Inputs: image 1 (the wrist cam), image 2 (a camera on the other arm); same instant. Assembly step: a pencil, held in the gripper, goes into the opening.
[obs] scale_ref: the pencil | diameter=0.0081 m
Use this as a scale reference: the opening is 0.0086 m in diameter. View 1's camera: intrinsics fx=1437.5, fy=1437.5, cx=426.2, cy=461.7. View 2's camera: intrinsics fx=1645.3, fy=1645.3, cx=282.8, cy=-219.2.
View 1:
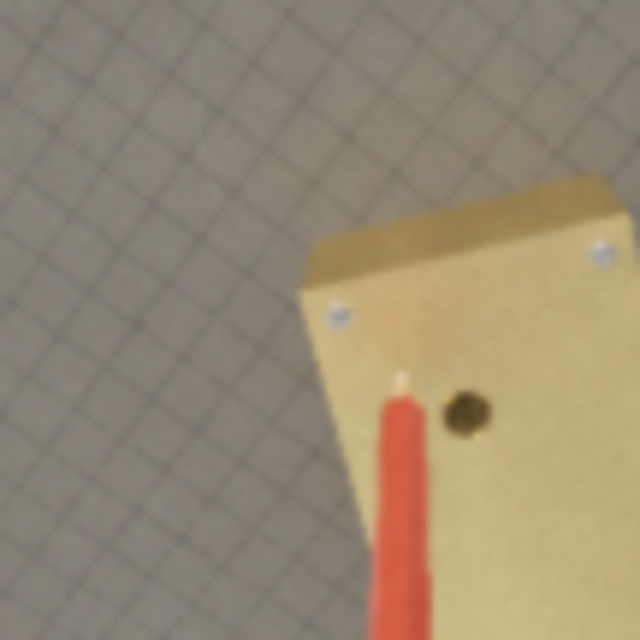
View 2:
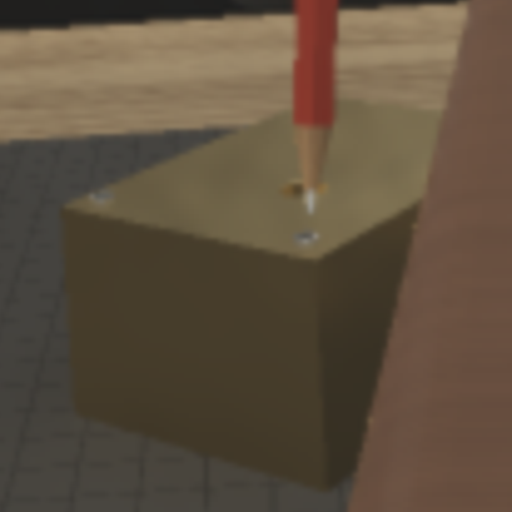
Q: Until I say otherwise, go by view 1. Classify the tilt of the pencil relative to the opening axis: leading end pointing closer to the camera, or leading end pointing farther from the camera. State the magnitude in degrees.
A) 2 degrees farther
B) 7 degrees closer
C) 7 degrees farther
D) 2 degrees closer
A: B

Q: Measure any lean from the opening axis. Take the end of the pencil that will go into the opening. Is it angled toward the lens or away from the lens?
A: Toward the lens

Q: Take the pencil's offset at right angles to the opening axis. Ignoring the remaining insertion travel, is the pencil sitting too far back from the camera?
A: No.
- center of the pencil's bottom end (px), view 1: [402, 374]
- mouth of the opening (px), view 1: [466, 415]
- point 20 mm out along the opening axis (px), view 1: [470, 458]
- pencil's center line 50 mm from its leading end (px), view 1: [401, 525]
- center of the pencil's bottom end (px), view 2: [310, 212]
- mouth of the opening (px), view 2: [302, 188]
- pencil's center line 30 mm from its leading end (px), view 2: [316, 38]
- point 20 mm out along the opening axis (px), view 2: [296, 80]
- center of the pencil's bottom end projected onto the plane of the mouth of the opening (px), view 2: [310, 213]
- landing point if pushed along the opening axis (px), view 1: [402, 374]

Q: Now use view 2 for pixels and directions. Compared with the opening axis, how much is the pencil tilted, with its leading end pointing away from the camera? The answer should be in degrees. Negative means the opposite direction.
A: -4

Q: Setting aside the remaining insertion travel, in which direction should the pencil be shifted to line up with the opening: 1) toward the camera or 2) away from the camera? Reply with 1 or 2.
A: 2

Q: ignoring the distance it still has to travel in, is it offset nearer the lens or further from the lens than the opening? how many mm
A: nearer the lens, 13.2 mm
